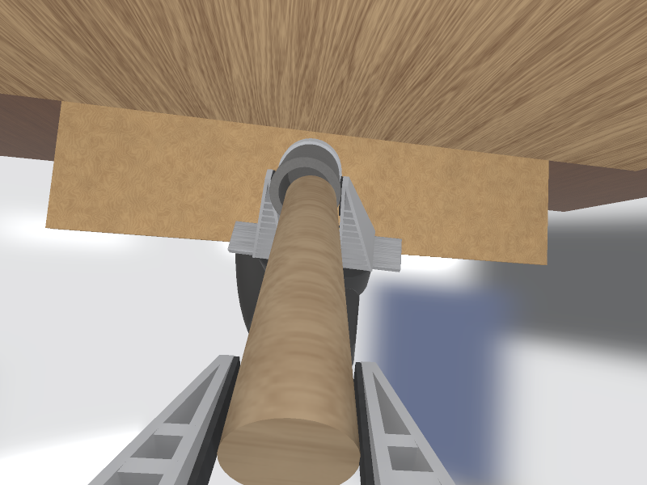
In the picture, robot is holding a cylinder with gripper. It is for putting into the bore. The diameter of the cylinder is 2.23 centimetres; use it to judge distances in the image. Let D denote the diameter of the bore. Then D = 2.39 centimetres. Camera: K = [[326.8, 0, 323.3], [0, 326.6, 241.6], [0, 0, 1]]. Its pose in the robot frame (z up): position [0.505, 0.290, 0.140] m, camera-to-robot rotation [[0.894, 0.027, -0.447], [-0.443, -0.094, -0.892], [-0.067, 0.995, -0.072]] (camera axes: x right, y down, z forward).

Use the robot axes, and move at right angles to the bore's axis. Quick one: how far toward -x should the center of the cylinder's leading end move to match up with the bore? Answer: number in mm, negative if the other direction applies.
+2.3
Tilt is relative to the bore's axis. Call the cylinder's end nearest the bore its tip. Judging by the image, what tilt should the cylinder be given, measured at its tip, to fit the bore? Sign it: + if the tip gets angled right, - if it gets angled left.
2°
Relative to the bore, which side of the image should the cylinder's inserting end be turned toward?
Right
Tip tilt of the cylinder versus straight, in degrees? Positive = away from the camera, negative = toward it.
-4°
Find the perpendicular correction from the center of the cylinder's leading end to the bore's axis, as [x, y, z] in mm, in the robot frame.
[-2.3, 1.9, -1.1]
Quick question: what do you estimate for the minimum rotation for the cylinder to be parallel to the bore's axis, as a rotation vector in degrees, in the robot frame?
[-5, 1, 1]
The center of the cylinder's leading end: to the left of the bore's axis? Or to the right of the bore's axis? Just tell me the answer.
right
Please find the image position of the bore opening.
(305, 193)
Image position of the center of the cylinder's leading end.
(310, 200)
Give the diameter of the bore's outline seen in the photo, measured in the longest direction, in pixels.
53 px
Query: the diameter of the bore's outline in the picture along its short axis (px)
51 px
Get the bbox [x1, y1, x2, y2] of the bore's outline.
[278, 167, 331, 218]
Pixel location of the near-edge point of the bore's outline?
(310, 167)
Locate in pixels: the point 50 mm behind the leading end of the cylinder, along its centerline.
(305, 264)
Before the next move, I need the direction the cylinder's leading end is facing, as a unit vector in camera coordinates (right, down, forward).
[0.00, -0.50, 0.87]
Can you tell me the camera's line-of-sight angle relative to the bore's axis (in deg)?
17 degrees
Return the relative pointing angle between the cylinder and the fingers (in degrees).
5 degrees
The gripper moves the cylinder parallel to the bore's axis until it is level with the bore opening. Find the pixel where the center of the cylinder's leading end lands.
(311, 196)
